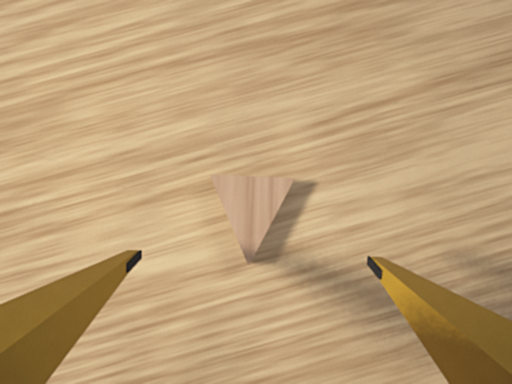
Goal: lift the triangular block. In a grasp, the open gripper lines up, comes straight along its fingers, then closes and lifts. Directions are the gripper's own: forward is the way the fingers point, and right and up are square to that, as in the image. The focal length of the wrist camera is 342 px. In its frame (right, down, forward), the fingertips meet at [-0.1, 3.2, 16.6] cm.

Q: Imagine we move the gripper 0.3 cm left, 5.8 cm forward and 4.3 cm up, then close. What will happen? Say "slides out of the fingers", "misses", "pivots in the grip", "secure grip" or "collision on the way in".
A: misses

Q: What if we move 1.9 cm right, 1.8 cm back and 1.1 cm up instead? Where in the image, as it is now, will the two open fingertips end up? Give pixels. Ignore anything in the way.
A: [170, 246] and [425, 253]

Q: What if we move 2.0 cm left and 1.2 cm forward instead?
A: [110, 244] and [320, 250]

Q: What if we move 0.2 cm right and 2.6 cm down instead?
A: [147, 303] and [365, 309]

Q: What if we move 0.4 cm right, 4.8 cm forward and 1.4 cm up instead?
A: [173, 205] and [349, 210]

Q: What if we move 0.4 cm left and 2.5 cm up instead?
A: [132, 203] and [363, 209]

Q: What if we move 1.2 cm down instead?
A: [143, 277] and [364, 283]
